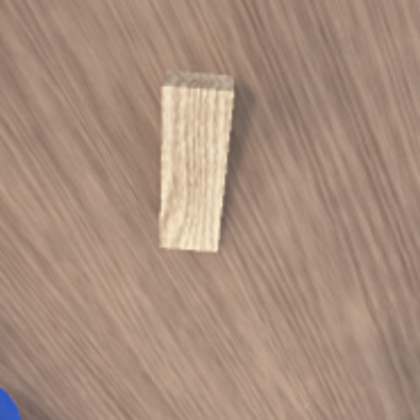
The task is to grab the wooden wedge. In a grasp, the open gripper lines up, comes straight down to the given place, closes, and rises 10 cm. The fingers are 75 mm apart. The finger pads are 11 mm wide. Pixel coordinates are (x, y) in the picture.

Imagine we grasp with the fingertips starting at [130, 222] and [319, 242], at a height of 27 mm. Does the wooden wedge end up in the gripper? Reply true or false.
false
